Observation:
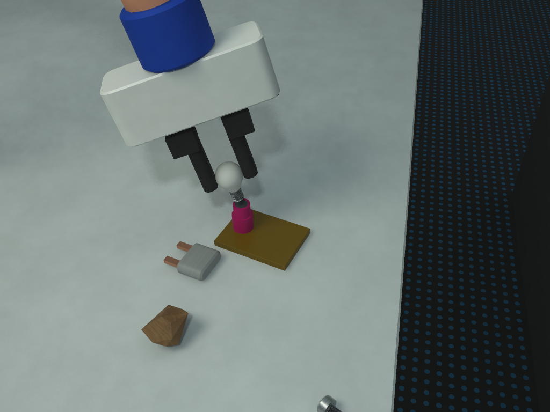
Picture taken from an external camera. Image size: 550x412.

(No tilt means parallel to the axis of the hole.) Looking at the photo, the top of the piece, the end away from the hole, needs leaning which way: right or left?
right
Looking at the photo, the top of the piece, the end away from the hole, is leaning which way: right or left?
left
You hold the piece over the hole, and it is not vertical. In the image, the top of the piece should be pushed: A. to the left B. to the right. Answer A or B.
B
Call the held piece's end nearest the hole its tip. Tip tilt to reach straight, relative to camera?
6.2° away from the camera.
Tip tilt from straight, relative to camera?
6.2° toward the camera.
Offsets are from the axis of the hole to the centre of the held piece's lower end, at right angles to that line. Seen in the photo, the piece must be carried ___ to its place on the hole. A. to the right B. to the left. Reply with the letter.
A
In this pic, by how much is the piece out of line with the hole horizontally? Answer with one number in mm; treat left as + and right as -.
+2.4 mm
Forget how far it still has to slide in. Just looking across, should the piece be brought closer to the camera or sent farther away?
farther away
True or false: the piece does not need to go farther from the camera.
False
